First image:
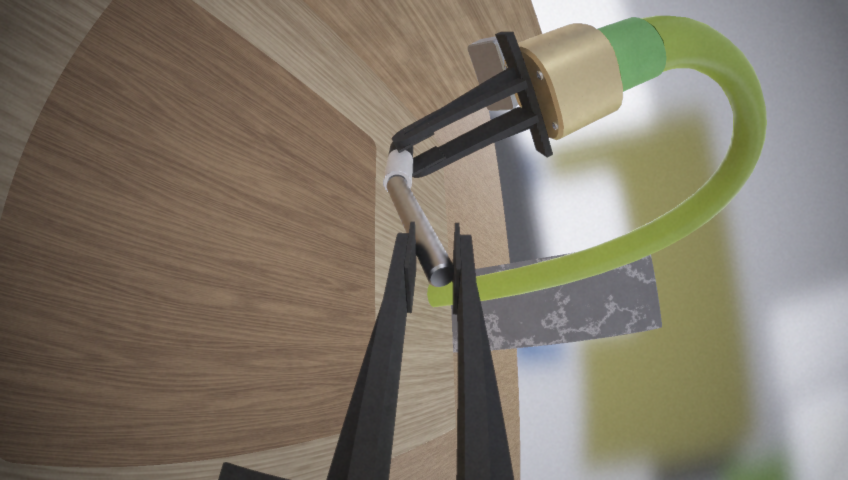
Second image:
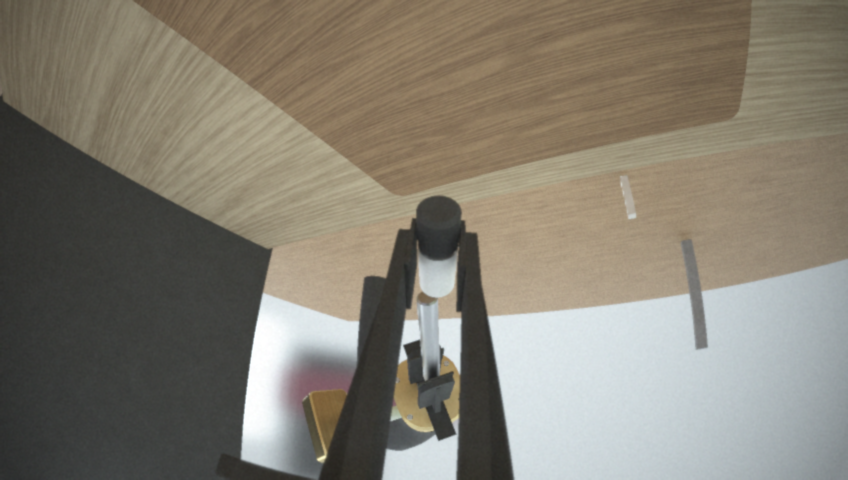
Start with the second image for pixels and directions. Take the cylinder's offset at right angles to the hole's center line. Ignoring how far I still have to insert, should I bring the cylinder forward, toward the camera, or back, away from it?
I should bring it back.

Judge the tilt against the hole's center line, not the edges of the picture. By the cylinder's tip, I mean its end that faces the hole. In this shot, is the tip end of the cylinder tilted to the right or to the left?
It's tilted to the left.

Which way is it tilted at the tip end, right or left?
left

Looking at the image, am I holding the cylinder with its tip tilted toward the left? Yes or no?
Yes

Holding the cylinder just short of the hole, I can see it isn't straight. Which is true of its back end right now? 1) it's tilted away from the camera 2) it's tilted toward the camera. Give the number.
2

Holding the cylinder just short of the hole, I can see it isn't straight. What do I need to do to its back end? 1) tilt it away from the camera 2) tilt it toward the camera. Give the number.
1

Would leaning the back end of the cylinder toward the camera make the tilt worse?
Yes

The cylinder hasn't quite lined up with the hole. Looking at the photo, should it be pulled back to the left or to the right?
It should be pulled back to the right.
